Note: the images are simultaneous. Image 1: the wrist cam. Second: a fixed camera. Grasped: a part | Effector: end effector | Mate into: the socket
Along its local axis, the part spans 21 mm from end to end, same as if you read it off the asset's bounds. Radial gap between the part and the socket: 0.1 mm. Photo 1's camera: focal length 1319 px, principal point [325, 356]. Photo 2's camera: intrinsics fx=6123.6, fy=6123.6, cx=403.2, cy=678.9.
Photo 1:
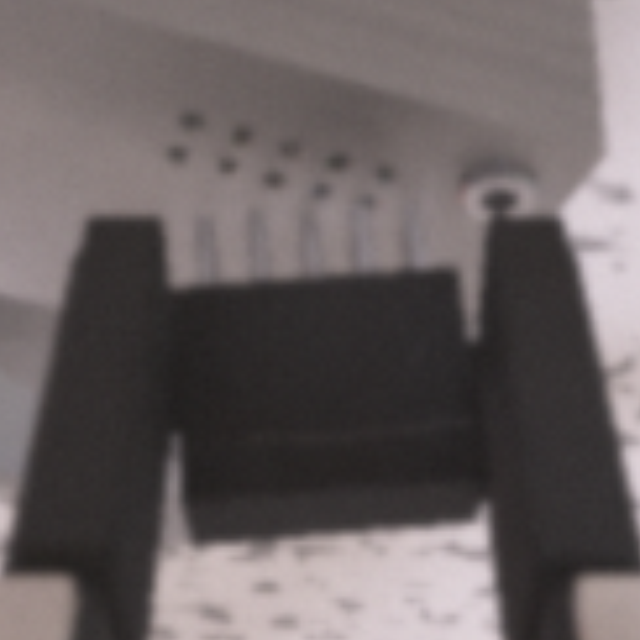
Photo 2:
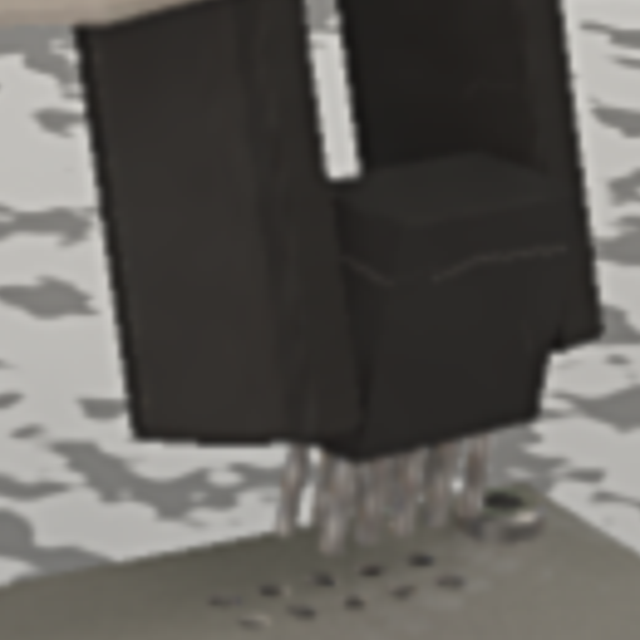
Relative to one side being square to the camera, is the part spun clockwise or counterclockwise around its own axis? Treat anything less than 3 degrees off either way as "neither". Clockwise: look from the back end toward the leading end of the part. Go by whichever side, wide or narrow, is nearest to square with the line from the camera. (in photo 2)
clockwise

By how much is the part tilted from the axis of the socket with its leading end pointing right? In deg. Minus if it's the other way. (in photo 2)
-7

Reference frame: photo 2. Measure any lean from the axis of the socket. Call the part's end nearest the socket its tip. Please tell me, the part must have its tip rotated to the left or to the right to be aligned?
To the right.

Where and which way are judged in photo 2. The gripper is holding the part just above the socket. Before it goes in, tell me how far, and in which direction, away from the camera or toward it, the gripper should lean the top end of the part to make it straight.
4 degrees, toward the camera

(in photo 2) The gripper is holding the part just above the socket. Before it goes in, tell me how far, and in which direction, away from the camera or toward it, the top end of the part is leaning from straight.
4 degrees, away from the camera

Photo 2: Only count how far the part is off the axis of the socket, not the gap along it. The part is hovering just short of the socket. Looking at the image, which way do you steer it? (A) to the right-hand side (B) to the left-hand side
B

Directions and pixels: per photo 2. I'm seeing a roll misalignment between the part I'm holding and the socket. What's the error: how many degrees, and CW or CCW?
20° CCW

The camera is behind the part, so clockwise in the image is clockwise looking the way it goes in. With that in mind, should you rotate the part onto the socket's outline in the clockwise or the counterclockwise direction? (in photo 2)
Rotate it in the clockwise direction.

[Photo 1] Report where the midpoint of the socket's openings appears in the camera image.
[282, 165]

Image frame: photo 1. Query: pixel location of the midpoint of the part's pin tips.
[307, 226]

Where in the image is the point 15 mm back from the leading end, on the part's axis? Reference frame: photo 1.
[326, 421]

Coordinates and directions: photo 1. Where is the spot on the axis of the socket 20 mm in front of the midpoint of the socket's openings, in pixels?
[263, 414]

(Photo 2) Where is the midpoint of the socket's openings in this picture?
[337, 590]

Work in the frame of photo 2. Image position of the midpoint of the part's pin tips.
[377, 522]

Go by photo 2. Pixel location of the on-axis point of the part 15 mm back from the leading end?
[422, 286]

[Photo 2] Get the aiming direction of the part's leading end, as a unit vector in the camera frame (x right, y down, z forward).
[-0.18, 0.92, 0.34]

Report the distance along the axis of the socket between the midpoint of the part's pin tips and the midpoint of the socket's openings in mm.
4.3 mm

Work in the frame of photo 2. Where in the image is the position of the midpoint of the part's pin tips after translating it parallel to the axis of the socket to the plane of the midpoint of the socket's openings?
[373, 587]

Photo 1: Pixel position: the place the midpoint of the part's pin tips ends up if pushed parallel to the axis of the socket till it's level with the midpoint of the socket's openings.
[310, 178]

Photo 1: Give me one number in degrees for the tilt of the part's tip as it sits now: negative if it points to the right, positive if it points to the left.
+8°

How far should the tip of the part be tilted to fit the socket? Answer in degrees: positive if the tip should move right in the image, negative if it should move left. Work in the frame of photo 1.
+8°
